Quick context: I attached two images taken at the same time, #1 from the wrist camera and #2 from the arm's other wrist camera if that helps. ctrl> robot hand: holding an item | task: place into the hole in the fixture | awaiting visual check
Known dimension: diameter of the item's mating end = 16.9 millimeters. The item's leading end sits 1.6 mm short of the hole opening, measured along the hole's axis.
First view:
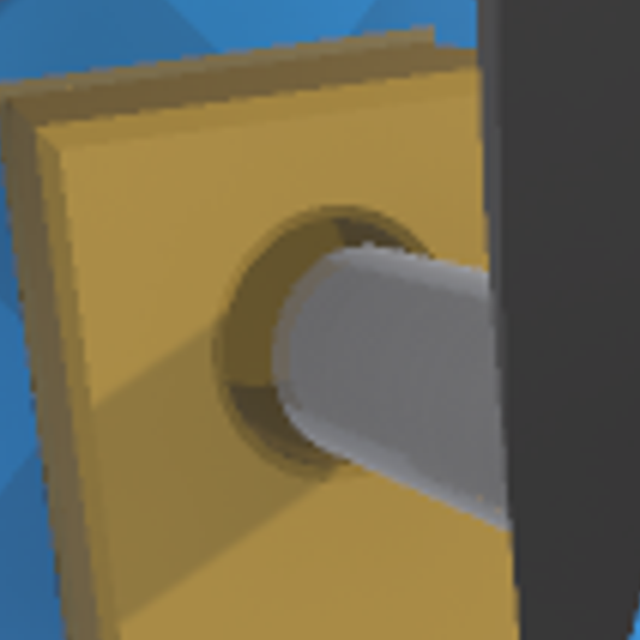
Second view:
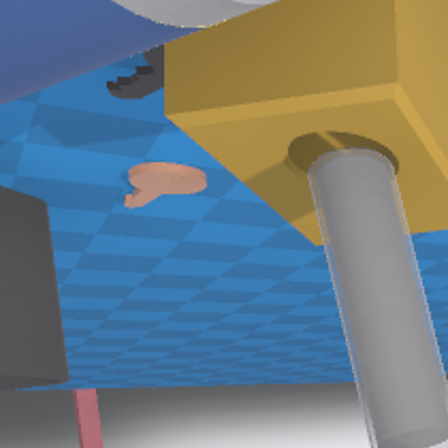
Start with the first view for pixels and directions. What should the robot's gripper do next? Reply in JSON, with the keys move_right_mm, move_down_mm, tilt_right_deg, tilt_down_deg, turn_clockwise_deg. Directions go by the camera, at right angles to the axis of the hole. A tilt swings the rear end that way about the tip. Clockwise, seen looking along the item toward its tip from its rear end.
{"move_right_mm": -1.7, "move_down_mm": -0.1, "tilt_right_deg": -11, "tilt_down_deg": 1, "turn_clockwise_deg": 0}
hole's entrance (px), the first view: [334, 347]
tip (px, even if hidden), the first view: [356, 351]
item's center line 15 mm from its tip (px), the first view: [420, 373]
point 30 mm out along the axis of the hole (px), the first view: [402, 404]
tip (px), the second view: [350, 169]
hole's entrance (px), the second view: [342, 162]
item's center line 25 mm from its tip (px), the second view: [377, 280]
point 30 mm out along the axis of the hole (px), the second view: [346, 301]
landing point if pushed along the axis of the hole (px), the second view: [350, 162]
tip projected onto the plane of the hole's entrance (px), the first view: [352, 348]
